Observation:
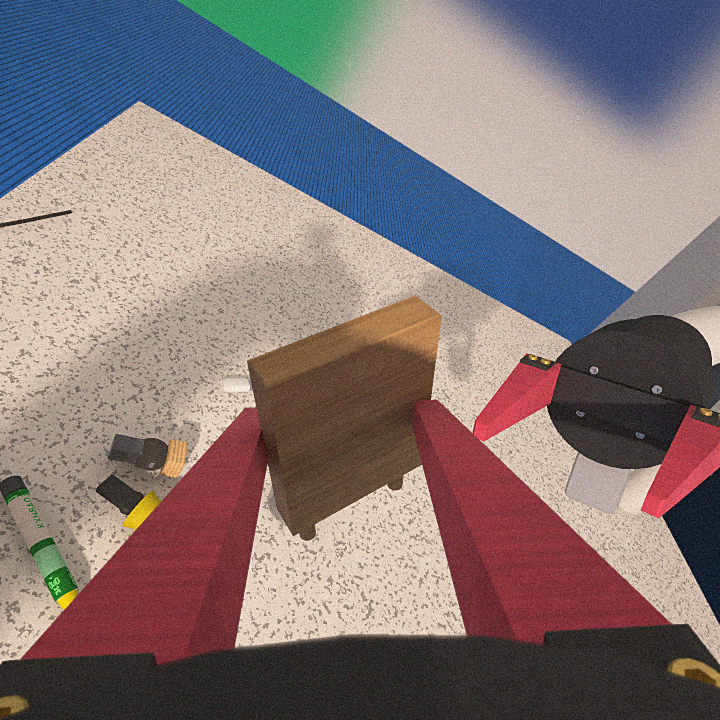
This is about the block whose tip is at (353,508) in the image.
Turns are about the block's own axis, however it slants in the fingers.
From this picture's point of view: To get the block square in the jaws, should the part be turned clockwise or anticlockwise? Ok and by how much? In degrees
30° clockwise

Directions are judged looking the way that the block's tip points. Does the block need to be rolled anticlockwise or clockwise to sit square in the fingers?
clockwise

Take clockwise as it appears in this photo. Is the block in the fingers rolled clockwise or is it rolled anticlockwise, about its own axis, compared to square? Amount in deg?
30° anticlockwise

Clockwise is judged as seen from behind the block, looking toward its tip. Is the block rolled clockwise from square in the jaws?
no
